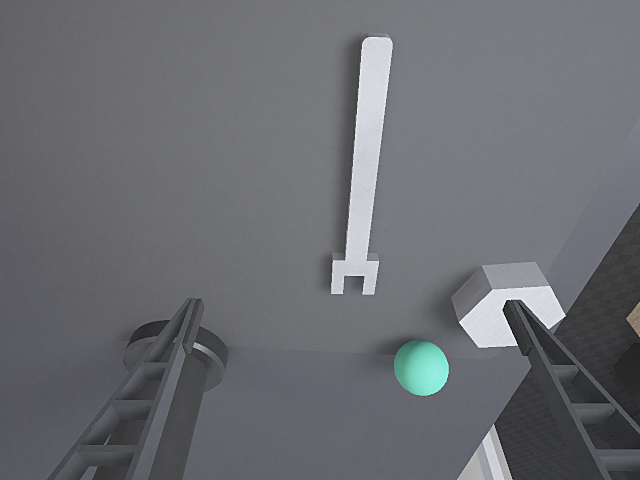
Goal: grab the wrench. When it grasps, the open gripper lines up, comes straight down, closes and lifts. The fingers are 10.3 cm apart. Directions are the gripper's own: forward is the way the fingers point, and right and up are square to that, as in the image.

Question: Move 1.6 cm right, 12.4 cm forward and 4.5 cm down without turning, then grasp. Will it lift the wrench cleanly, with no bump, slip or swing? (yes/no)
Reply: yes

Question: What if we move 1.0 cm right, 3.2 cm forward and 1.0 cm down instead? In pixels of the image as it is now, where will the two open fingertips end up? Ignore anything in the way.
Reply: (249, 262) and (493, 263)

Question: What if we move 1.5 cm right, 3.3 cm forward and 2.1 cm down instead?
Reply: (265, 278) and (498, 279)
